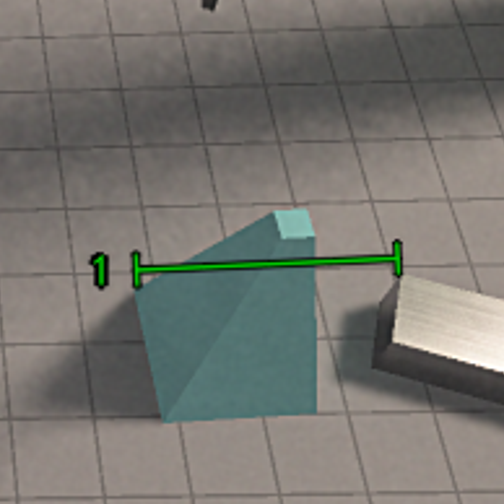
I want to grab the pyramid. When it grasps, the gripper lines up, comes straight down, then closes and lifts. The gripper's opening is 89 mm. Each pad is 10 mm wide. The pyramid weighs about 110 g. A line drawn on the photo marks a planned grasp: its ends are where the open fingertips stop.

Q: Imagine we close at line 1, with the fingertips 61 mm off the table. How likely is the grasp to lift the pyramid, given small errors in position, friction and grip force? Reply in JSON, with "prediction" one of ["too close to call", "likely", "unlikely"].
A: {"prediction": "likely"}
